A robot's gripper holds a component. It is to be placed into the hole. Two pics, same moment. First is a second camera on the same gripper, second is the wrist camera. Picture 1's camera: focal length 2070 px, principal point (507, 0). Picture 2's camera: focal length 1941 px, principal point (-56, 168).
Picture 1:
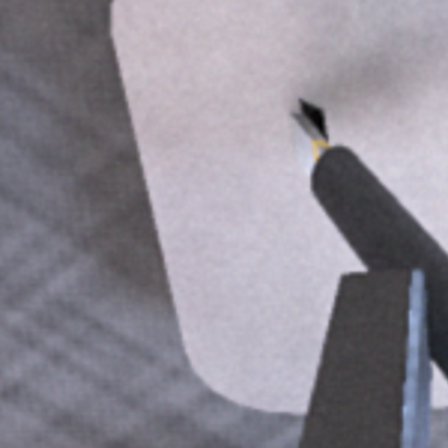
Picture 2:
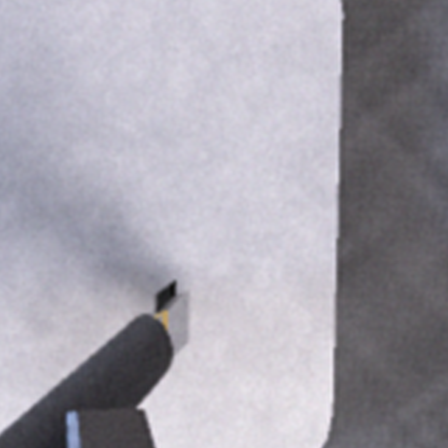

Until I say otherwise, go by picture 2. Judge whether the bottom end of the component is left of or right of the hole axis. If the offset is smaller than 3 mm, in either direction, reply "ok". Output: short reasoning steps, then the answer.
Tip at (182, 314), hole at (166, 311)
Gap along the axis ≈ 0.5 mm
Pushed straight in, it lands at (181, 311)
Its miss has a component of 15.1 px right
Scale that way ≈ 11.97 px/mm
Offset = 15.1 / 11.97 = 1.3 mm
So: ok
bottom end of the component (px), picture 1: (298, 131)
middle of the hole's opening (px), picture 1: (314, 126)
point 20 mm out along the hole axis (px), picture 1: (297, 319)
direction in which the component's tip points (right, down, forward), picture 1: [-0.52, -0.51, 0.69]
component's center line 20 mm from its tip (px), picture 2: (69, 427)
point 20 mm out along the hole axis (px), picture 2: (192, 435)
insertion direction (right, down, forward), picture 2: [0.01, -0.39, 0.92]
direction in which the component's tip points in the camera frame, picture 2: [0.52, -0.37, 0.77]
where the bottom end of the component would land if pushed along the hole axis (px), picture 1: (298, 127)
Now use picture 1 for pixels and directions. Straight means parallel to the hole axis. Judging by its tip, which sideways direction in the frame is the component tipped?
Left
